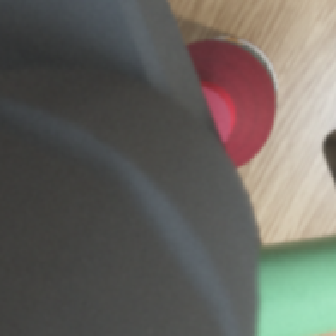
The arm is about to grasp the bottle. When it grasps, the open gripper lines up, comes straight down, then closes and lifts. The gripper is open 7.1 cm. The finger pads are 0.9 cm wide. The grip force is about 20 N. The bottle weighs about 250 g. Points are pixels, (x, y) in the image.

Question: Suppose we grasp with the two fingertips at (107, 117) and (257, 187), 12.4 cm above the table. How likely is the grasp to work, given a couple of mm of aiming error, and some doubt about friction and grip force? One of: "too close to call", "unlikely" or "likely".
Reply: unlikely
